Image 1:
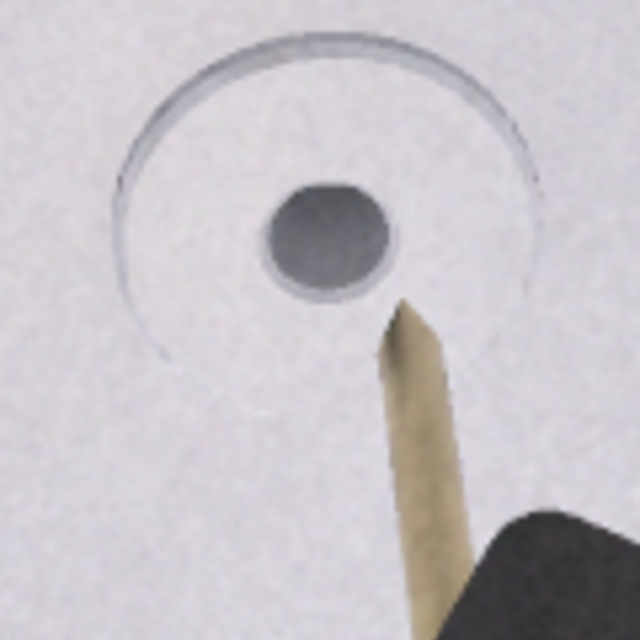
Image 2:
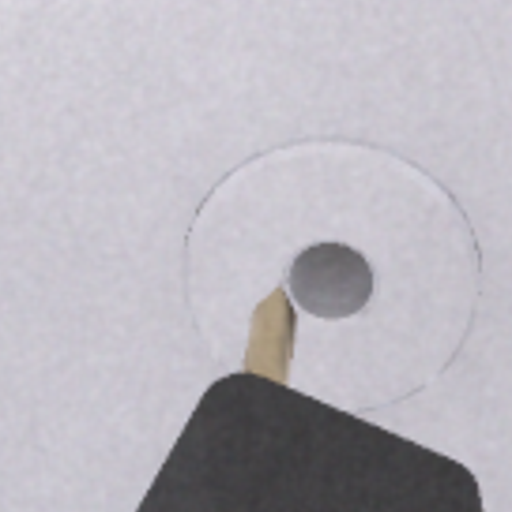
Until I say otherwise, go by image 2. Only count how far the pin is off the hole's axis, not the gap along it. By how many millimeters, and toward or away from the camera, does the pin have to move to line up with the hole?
0.7 mm away from the camera.

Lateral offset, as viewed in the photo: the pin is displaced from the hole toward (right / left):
Left
